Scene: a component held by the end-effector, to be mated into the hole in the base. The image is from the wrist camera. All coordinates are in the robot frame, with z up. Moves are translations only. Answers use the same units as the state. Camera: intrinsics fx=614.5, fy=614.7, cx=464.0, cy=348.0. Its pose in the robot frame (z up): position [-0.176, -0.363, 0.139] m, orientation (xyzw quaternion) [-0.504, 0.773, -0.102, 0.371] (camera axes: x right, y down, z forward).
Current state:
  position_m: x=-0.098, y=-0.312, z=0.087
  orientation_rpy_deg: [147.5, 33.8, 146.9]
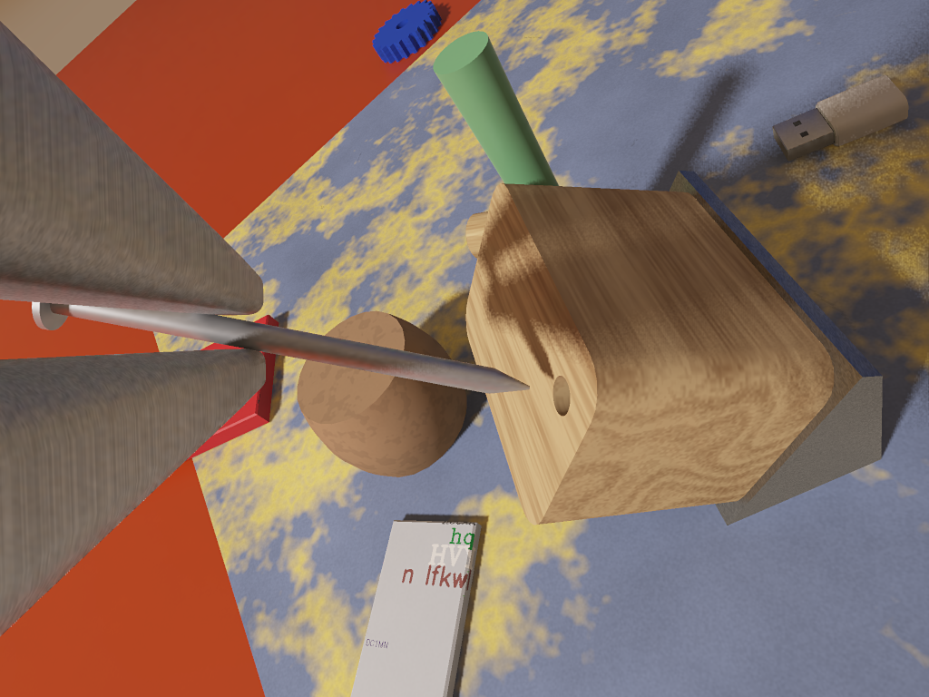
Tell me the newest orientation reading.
[147.5, 33.8, 146.9]
